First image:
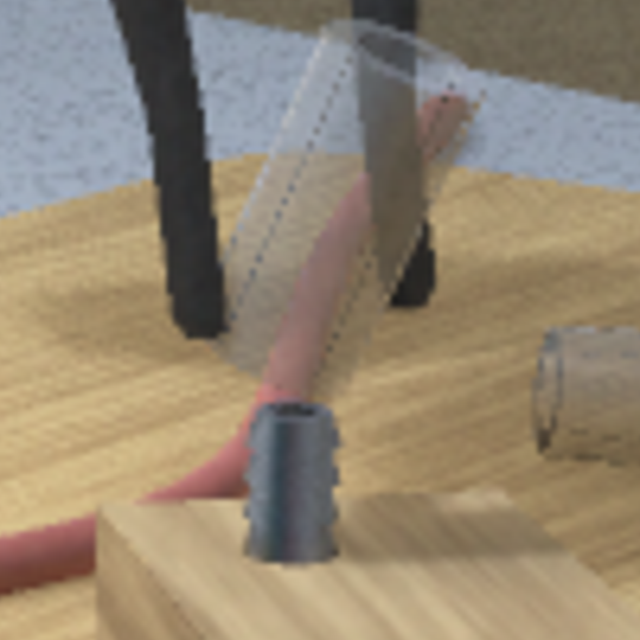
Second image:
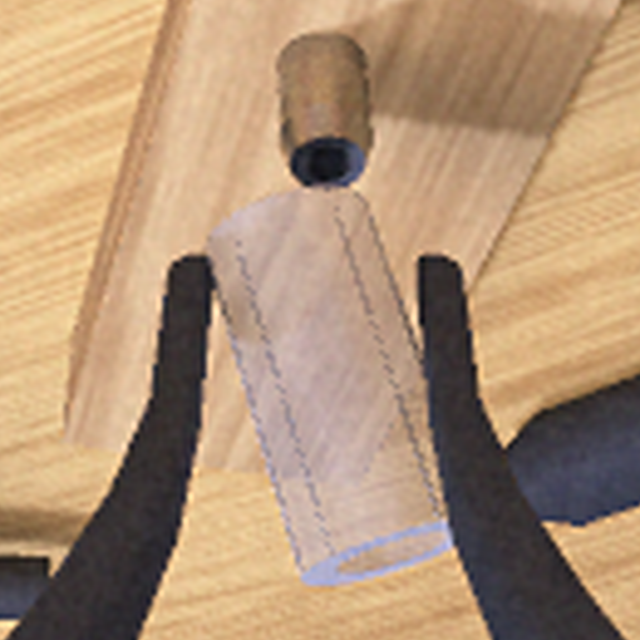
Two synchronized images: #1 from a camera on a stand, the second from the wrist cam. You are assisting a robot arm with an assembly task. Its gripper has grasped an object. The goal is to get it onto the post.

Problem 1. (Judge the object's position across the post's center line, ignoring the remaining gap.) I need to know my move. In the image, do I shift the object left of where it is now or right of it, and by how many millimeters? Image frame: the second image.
Right of it, 3.6 mm
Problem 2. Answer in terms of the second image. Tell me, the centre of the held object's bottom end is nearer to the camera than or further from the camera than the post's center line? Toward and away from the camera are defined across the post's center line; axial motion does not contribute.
further
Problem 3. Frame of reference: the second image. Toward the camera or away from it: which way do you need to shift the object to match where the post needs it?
Toward
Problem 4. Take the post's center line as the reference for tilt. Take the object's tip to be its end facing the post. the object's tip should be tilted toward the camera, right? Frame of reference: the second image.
no
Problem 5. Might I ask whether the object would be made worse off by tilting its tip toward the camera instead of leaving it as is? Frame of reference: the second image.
Yes
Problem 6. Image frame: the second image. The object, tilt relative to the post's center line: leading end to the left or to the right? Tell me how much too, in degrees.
left, 14.2°
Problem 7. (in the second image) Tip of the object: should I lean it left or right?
Right.
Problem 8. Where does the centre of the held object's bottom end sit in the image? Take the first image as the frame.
(270, 357)
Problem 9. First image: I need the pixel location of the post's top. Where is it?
(294, 410)
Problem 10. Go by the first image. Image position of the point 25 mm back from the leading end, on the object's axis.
(391, 90)
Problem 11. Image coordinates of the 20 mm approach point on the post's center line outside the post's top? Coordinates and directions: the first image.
(300, 175)
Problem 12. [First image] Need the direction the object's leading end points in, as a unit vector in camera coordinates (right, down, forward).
[-0.32, 0.86, 0.40]
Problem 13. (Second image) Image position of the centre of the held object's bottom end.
(286, 227)
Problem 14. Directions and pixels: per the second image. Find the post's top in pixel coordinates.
(327, 164)
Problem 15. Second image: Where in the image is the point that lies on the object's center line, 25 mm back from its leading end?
(379, 516)
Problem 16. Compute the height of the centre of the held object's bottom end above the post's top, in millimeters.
5.3 mm
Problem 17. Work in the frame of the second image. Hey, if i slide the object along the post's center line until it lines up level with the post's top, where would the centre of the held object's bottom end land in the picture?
(285, 180)
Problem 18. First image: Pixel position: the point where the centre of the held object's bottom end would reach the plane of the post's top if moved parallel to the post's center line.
(268, 419)
